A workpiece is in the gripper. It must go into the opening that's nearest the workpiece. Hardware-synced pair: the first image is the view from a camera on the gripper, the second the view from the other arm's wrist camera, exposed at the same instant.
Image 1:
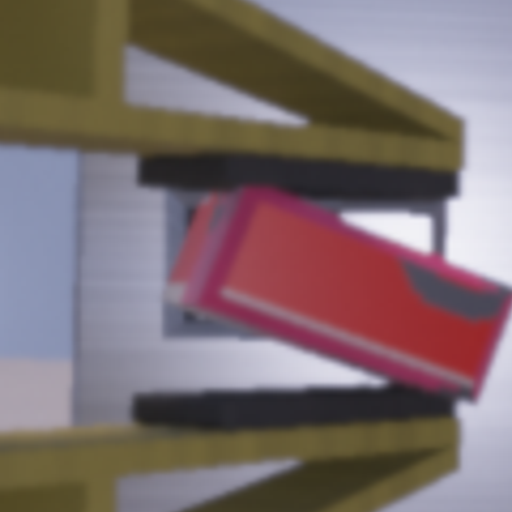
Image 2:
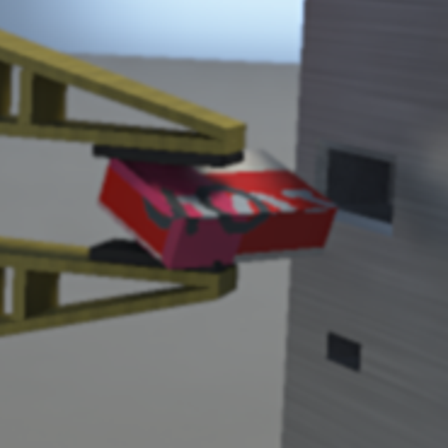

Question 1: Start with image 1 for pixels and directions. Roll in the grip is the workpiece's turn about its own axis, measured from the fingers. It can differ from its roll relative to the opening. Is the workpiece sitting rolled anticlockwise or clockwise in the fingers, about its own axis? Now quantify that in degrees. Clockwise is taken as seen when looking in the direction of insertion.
clockwise, 20 degrees
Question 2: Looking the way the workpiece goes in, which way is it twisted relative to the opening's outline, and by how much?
Clockwise, 20°
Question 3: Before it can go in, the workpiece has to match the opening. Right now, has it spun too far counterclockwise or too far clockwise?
clockwise
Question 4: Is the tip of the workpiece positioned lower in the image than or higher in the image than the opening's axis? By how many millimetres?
lower, 1.7 mm
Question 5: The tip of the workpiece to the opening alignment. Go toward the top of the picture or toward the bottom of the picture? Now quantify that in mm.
up, 1.7 mm
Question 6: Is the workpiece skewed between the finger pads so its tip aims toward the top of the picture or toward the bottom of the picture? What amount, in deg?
0 degrees
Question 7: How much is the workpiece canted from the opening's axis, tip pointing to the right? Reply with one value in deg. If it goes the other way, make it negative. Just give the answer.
-11
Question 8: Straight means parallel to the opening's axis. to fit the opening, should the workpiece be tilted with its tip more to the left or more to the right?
right
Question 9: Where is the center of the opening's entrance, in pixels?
[308, 266]
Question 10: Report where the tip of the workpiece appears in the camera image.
[297, 294]
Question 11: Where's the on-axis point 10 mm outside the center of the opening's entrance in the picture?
[300, 266]
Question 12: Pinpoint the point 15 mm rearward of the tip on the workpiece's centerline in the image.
[337, 295]
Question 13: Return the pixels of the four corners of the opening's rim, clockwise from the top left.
[183, 206], [432, 212], [429, 324], [181, 322]
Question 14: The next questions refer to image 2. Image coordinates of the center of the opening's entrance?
[352, 185]
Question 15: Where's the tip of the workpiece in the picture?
[297, 201]
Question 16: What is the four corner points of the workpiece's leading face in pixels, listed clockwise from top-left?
[270, 158], [337, 209], [324, 245], [259, 193]
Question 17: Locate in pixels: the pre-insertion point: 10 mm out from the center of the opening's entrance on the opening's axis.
[282, 187]
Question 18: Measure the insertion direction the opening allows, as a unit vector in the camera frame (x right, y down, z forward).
[0.86, -0.04, 0.51]
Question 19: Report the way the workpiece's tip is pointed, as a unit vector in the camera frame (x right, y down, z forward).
[0.74, -0.06, 0.67]
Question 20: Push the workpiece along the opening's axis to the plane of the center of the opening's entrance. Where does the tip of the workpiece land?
[350, 199]
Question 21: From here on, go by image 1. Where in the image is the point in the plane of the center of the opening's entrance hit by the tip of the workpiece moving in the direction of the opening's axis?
[303, 292]
